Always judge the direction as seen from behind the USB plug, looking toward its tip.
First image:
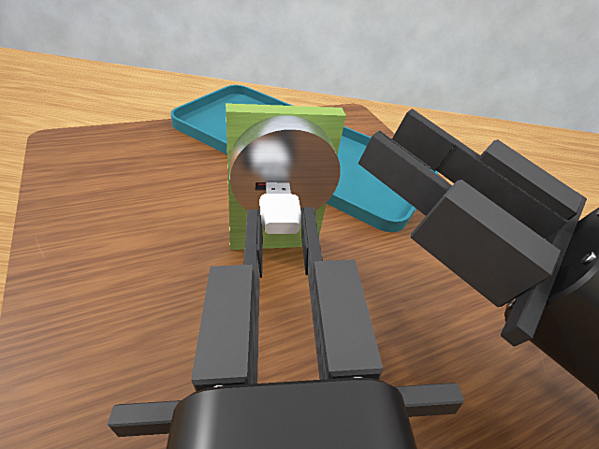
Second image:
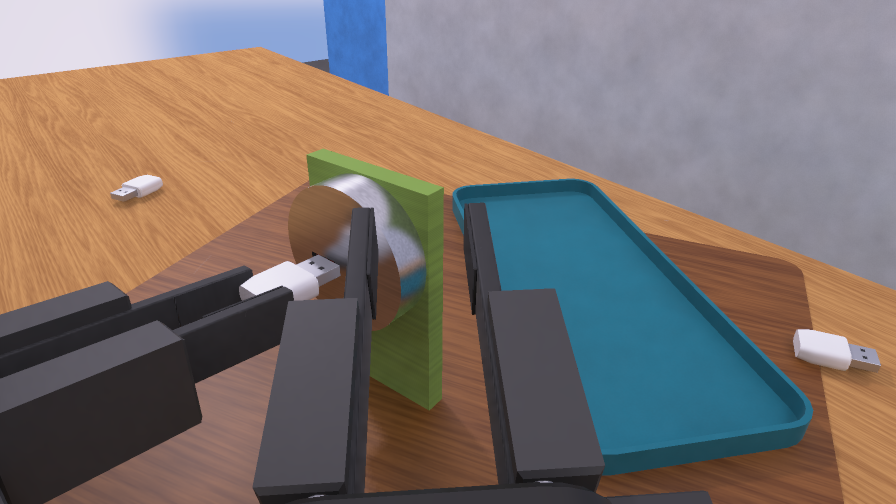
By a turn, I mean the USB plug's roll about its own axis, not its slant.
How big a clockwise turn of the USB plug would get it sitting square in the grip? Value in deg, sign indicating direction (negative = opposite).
-6.4

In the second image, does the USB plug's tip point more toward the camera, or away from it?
away
